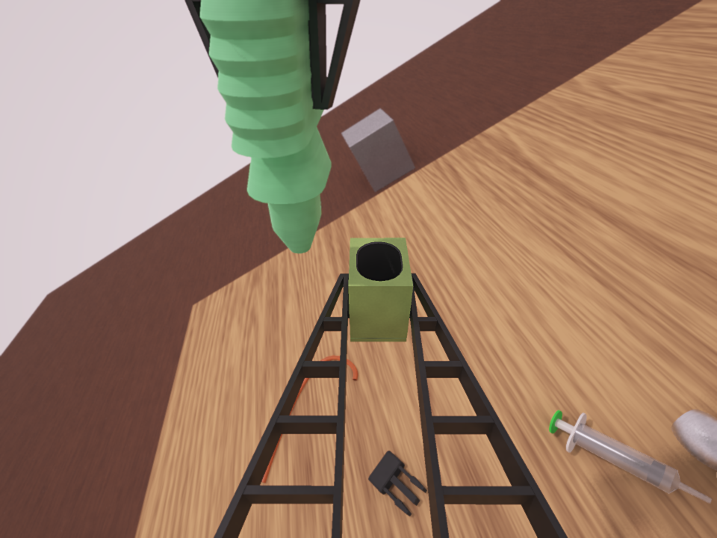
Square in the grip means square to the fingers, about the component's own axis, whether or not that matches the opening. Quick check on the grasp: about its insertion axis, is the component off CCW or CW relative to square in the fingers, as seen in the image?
CCW
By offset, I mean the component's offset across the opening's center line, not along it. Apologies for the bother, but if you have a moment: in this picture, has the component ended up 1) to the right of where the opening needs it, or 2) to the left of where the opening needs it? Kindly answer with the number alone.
2
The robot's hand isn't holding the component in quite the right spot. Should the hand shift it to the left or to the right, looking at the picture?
It should shift it to the right.
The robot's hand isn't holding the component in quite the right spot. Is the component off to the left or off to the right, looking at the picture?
It's off to the left.
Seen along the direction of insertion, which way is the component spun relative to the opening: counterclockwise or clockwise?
It's spun clockwise.
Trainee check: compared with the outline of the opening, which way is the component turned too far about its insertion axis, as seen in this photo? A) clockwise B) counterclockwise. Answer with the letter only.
A
